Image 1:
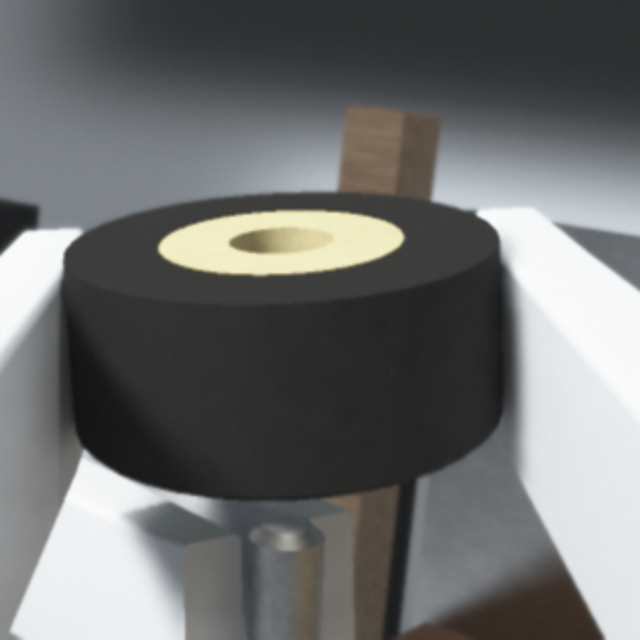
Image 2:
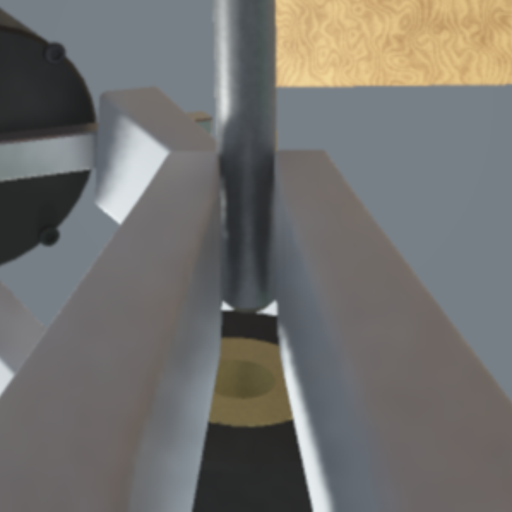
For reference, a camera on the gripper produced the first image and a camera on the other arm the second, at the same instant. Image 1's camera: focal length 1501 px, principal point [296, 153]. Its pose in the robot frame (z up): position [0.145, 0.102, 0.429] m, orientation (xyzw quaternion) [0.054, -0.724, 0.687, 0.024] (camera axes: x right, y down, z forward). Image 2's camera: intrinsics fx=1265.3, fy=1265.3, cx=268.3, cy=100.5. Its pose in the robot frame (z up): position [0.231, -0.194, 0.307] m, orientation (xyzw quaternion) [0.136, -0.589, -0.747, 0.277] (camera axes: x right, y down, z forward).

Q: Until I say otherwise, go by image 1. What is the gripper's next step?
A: Swing the held item's tail end 3.8° right and 3.7° away from the camera, pivoting on its leading end. Move the held item 3 mm away from the camera. Then slide it straight on.
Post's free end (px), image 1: [287, 523]
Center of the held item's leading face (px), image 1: [289, 414]
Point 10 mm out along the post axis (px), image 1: [289, 433]
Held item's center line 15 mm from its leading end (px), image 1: [282, 275]
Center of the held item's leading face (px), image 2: [238, 378]
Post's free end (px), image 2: [249, 304]
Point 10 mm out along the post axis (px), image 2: [250, 368]
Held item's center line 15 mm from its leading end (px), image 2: [231, 468]
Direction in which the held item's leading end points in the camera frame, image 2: [0.08, -0.95, -0.31]
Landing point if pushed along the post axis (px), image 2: [236, 295]
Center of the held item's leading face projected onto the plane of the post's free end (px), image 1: [286, 535]
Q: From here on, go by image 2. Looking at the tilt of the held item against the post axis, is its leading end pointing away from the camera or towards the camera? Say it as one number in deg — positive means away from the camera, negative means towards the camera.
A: -1.2
